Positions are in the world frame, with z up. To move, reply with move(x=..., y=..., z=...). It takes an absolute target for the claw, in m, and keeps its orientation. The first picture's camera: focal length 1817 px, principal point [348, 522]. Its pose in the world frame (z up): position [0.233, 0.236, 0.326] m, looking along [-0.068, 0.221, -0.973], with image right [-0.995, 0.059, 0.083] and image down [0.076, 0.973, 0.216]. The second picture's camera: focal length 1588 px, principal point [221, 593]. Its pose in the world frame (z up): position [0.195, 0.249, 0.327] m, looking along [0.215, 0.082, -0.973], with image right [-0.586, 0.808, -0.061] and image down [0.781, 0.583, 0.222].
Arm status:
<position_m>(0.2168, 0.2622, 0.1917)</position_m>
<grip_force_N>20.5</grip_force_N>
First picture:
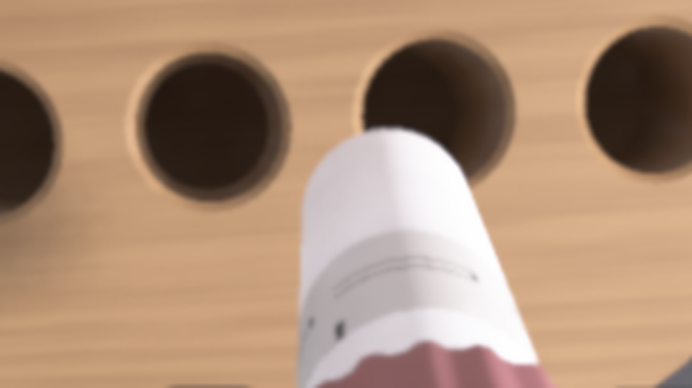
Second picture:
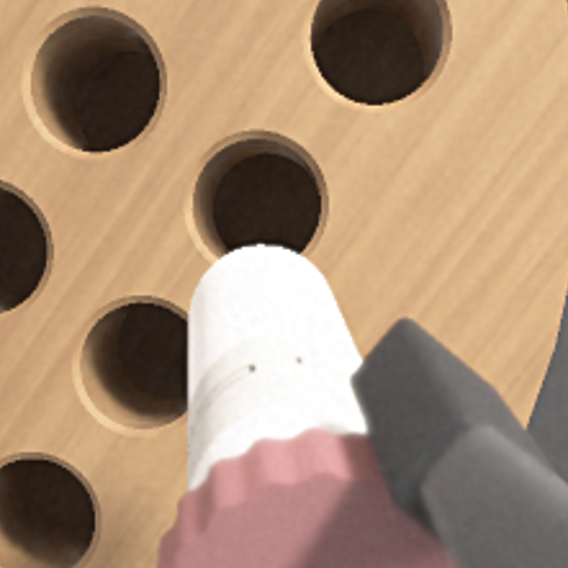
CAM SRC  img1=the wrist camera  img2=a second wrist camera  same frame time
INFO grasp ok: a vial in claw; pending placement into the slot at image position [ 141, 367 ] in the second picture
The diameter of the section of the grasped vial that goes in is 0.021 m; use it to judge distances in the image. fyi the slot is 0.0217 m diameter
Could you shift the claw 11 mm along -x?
move(x=0.2058, y=0.2622, z=0.1917)
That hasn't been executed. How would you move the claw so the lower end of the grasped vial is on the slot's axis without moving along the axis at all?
move(x=0.2380, y=0.2506, z=0.1917)
